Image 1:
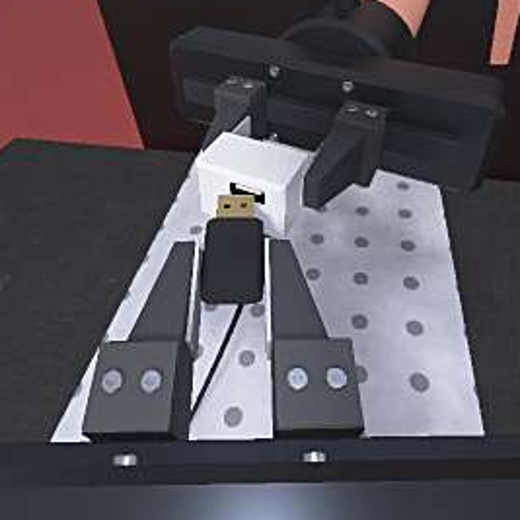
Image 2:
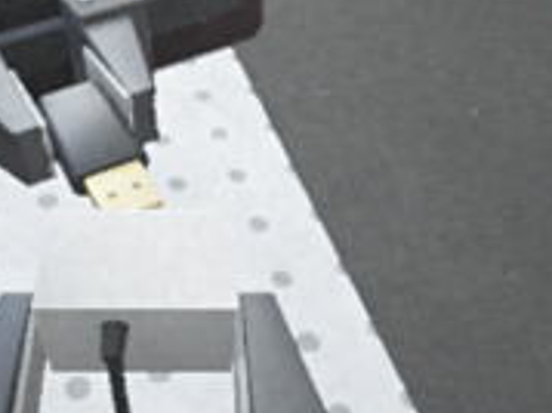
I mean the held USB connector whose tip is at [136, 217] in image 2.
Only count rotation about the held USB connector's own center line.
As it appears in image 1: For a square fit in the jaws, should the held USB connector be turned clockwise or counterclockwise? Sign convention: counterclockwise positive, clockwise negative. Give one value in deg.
0
